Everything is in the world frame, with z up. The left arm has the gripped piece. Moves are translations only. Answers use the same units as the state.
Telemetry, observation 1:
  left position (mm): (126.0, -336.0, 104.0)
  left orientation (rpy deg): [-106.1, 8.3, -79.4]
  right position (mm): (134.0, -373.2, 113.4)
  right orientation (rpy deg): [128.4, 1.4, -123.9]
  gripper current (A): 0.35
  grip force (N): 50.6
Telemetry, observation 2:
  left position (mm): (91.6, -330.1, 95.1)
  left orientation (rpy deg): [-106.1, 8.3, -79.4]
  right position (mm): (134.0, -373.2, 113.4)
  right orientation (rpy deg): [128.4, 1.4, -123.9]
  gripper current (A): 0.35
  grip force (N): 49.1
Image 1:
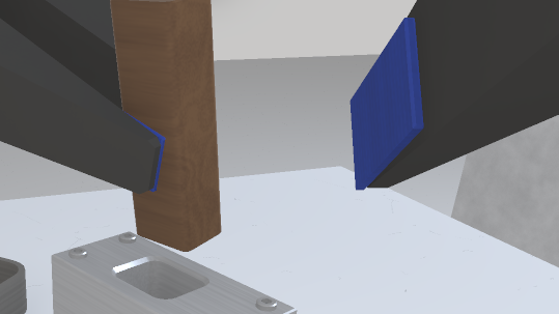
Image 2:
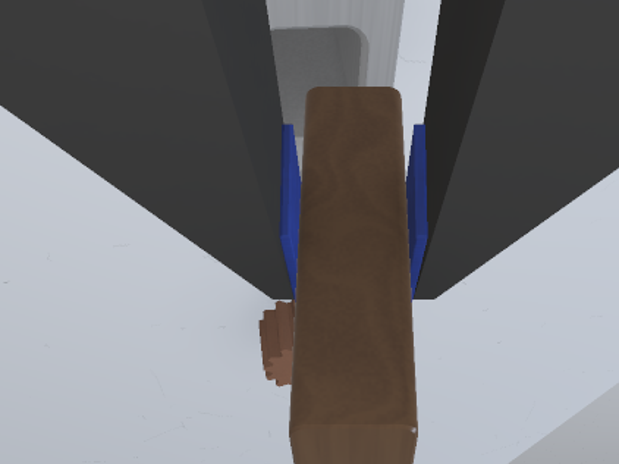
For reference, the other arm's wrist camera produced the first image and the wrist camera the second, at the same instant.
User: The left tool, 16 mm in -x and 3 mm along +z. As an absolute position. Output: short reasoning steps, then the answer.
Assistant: Now at (91.6, -330.1, 95.1)
Move by (-16.0, 0.0, 3.0)
x: 91.6 - 16.0 = 75.6
y: -330.1 + 0.0 = -330.1
z: 95.1 + 3.0 = 98.1
=> (75.6, -330.1, 98.1)

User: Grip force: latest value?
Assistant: 49.1 N

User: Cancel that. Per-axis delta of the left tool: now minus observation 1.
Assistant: (-34.4, 5.9, -8.9)

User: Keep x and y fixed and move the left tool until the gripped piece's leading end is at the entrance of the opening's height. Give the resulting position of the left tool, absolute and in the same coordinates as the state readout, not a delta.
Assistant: (91.6, -330.1, 83.9)
